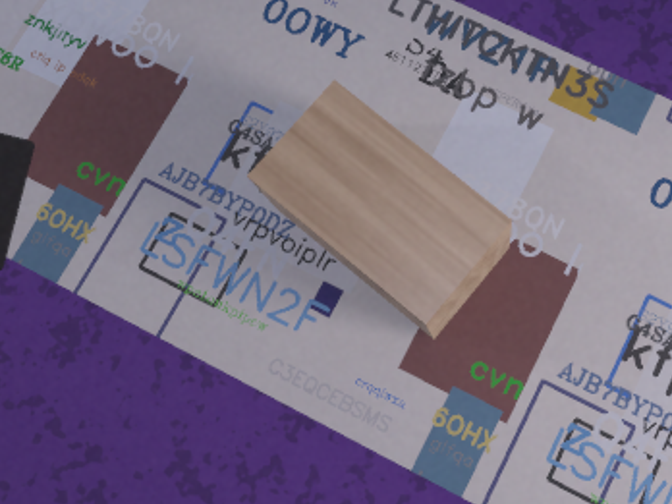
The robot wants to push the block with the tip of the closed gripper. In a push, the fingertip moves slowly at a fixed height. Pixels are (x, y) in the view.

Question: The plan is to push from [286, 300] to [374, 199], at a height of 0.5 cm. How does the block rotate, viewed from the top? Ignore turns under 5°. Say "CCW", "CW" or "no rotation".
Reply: CW
